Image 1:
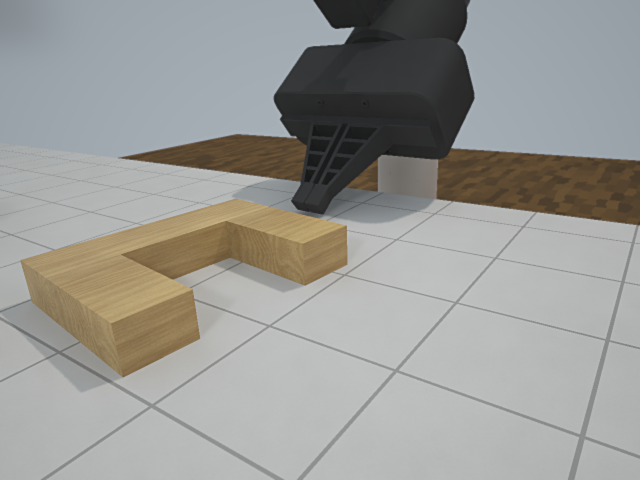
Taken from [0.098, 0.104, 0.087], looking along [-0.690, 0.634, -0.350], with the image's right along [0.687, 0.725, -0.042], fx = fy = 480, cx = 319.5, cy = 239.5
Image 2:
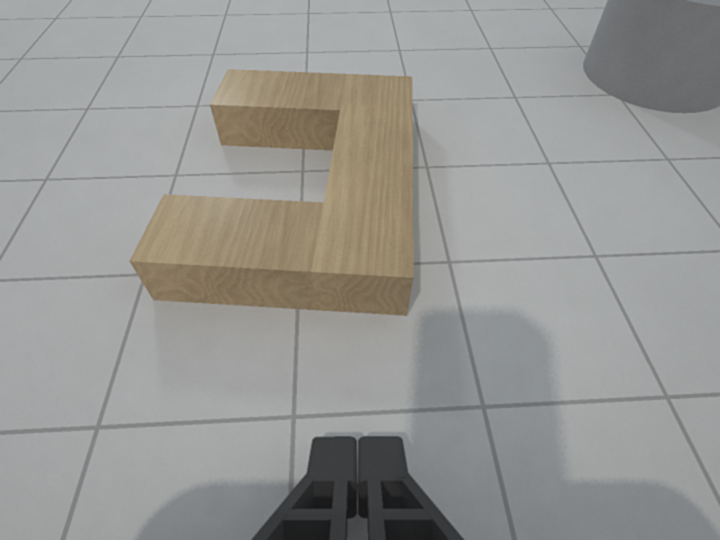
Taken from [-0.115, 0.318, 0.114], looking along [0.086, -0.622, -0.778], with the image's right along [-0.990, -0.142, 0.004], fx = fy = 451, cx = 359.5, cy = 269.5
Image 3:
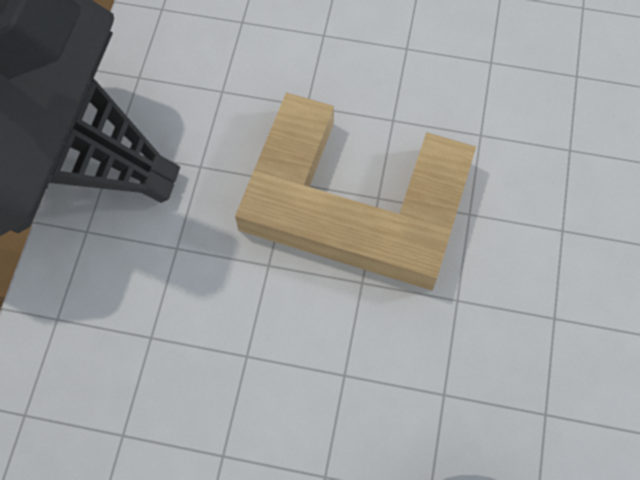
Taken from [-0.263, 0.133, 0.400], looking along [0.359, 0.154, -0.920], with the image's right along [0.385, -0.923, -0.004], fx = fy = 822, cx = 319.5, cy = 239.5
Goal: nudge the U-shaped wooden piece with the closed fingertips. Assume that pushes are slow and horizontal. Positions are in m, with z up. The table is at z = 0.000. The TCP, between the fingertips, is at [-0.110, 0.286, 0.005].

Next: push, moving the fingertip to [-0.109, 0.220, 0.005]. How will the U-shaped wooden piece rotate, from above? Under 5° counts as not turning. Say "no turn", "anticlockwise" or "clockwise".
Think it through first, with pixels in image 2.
The push goes from [357, 454] to [385, 246].
In image 2, it goes mostly up.
The center of mass is at [319, 172]. Projected to the push's height, it's at [320, 182].
The push's line passes right of the center of mass.
Pushing up, right of the center of mass, turns it counterclockwise.
Answer: anticlockwise

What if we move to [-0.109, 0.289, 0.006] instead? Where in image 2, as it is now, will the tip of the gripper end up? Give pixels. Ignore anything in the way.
[353, 466]

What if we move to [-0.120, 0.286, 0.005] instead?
[398, 460]

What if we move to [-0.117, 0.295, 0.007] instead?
[385, 499]
